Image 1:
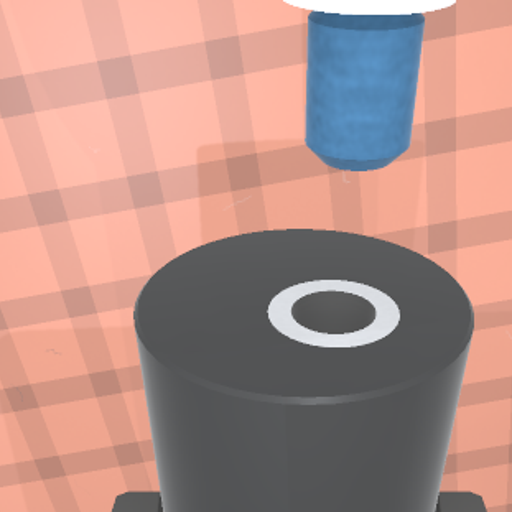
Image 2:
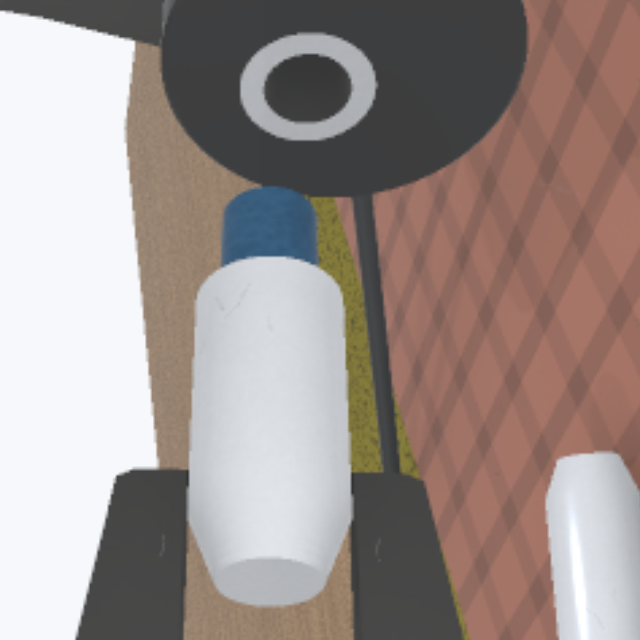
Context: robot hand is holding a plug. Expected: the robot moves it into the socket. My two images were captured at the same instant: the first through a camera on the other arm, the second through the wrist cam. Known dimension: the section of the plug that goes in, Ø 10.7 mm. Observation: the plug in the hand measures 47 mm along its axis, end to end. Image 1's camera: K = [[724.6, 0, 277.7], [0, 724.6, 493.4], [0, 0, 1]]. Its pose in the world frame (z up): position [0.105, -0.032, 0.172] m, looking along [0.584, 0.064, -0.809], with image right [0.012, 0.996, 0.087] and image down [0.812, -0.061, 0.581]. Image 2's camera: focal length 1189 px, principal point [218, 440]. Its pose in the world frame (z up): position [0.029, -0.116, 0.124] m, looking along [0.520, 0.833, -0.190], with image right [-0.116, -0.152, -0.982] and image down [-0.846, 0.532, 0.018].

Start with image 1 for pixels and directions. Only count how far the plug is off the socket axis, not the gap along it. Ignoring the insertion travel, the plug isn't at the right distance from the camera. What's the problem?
It's too close to the camera.

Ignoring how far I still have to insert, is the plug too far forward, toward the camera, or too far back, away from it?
It's too far forward.

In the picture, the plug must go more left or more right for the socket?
More left

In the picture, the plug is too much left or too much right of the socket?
Too much right
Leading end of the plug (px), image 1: [356, 157]
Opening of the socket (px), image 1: [333, 311]
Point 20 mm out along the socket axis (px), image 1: [343, 146]
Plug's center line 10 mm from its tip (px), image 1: [364, 47]
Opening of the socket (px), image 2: [307, 89]
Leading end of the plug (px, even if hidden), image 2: [269, 209]
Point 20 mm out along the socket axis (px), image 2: [310, 208]
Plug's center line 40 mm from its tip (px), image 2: [269, 516]
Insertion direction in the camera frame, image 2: [0.02, -0.84, 0.54]
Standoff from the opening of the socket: 20 mm
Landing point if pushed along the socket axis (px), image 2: [269, 88]
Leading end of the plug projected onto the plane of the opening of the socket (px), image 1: [343, 330]
